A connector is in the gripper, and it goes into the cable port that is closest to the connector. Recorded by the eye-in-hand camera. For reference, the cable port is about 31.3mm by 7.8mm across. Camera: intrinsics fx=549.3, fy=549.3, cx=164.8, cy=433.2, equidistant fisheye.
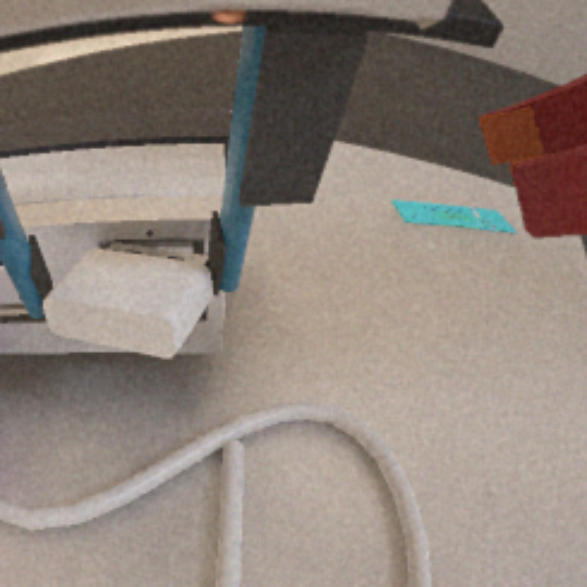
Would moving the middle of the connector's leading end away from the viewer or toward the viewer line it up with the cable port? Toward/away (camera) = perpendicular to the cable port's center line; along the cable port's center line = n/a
away
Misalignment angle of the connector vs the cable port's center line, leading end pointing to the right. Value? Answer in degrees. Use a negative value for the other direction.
+17
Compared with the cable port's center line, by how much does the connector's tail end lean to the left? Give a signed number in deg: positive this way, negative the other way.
+17
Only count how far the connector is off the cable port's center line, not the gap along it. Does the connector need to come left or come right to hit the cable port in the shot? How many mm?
Left, 3.0 mm
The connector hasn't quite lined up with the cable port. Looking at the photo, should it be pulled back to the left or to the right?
It should be pulled back to the left.
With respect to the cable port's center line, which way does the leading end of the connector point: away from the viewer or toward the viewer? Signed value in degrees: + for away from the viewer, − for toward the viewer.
-5
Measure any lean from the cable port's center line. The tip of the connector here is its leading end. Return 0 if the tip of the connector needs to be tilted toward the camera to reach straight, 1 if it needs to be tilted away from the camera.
1
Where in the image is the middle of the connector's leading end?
(160, 259)
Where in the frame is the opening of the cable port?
(151, 252)
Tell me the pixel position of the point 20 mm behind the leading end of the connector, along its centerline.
(130, 295)
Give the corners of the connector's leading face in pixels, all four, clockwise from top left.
(112, 242), (210, 255), (211, 278), (115, 262)
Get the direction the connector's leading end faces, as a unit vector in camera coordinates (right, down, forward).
[0.39, -0.71, 0.59]
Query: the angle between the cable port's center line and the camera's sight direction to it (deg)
31
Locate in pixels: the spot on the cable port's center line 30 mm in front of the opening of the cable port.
(138, 309)
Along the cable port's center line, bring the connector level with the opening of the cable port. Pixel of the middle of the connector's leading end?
(162, 248)
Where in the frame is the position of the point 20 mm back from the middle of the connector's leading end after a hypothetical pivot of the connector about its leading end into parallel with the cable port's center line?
(152, 297)
